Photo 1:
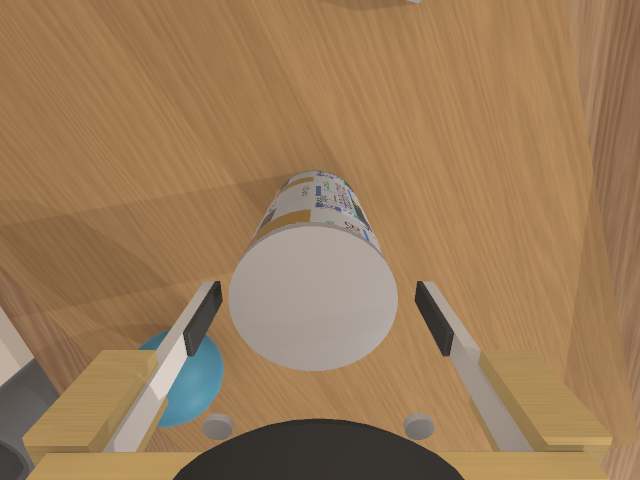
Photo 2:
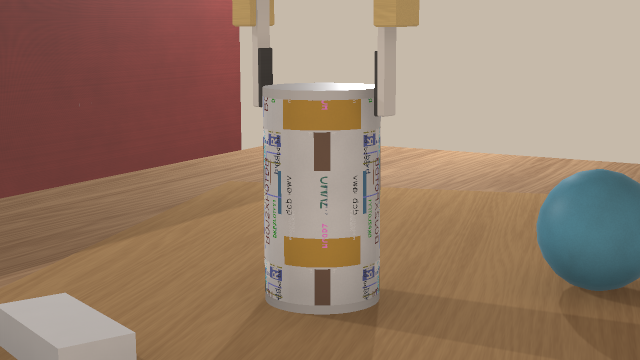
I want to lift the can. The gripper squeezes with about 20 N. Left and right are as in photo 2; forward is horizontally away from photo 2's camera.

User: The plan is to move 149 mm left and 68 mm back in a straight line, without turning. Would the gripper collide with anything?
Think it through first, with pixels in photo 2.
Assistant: Path of the gripper's tip: (320, 110) to (19, 124)
Height above the table: 108 mm to 108 mm
Nothing is in the way.
Answer: No.
